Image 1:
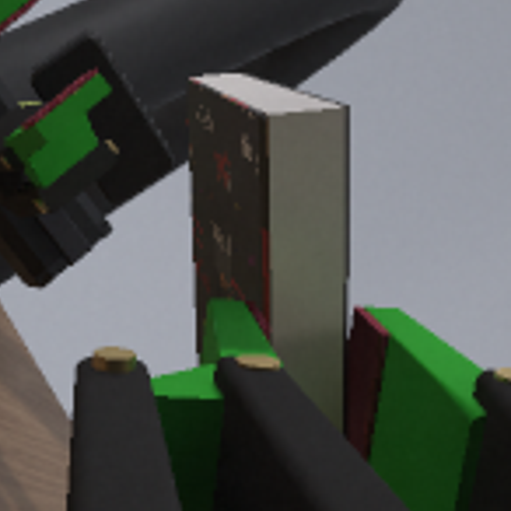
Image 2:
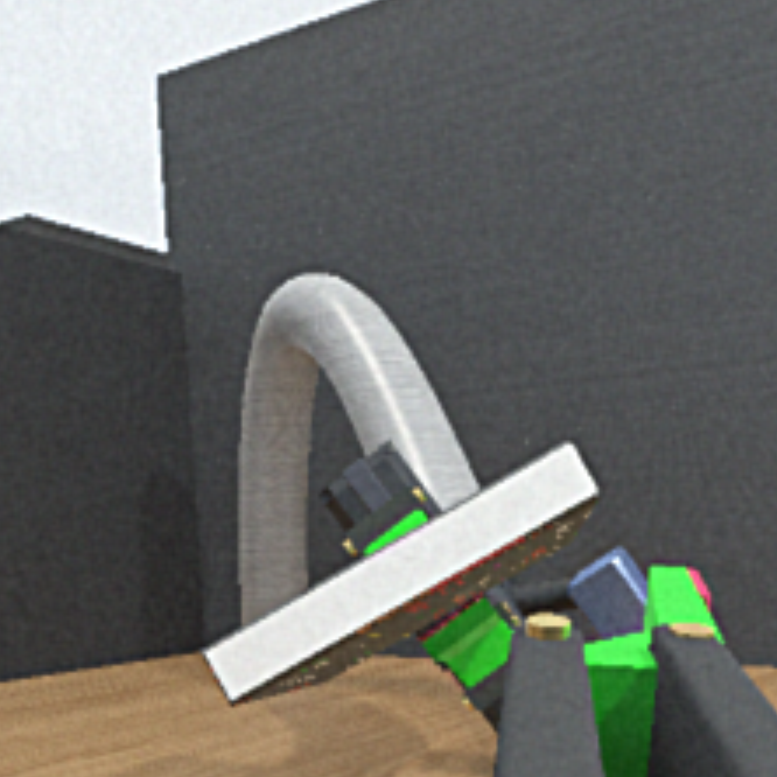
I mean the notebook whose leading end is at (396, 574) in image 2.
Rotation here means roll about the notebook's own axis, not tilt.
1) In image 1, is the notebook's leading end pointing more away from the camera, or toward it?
away
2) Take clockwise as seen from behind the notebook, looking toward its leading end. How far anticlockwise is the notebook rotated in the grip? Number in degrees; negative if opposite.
8
